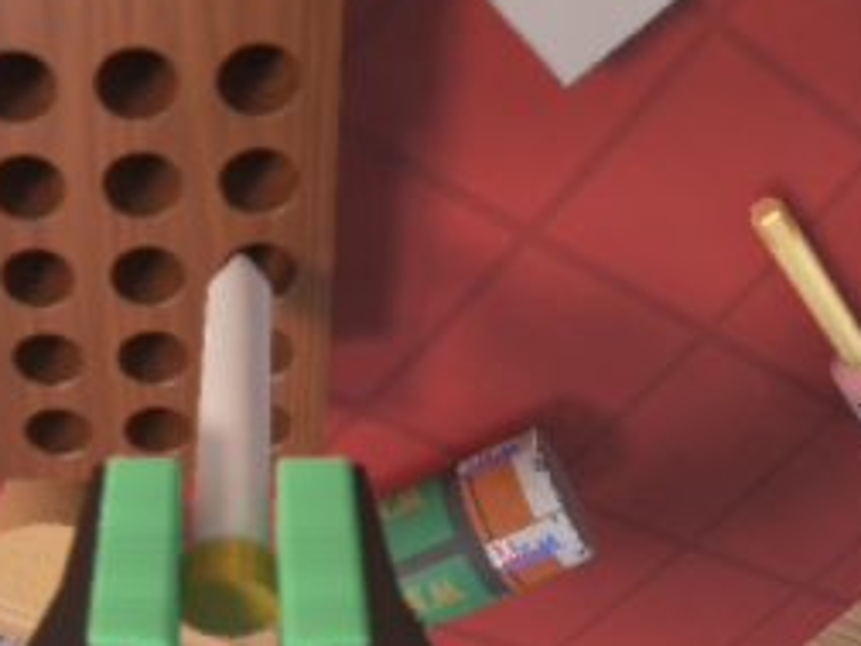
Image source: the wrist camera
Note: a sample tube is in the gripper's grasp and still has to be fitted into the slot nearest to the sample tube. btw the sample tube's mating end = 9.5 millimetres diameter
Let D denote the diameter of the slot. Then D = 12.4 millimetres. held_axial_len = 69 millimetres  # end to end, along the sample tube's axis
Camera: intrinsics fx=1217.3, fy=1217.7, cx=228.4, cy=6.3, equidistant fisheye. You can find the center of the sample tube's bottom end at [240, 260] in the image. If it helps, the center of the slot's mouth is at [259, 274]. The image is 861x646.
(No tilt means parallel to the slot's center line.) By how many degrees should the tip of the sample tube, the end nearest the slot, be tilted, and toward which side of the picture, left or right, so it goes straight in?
4° to the left
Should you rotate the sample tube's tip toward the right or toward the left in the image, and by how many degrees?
Toward the left, 4°
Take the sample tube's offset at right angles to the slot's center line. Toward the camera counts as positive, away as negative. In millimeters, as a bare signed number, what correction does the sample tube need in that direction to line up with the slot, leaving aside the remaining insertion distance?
-5
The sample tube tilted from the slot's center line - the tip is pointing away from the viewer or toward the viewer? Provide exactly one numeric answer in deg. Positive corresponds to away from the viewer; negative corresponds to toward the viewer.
2
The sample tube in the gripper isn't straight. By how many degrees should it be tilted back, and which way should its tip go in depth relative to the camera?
2°, tip toward the camera
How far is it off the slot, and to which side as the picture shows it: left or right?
3 mm to the left
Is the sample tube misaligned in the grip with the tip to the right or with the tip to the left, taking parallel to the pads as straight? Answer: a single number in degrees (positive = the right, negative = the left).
2
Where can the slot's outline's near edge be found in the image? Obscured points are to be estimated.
[256, 244]
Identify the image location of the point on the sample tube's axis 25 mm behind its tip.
[236, 364]
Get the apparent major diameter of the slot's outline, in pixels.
76
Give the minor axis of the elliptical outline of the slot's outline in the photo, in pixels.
59
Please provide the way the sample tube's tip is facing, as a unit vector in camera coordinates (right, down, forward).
[0.03, -0.41, 0.91]
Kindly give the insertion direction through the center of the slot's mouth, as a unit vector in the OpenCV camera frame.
[-0.04, -0.43, 0.90]
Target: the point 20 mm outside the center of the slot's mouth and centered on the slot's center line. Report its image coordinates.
[267, 356]
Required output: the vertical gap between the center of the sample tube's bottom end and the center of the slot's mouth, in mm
2
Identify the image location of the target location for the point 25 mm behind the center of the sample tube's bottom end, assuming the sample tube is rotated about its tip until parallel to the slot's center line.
[249, 367]
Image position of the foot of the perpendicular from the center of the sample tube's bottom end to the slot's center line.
[260, 283]
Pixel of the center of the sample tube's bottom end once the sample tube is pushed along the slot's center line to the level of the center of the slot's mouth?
[240, 252]
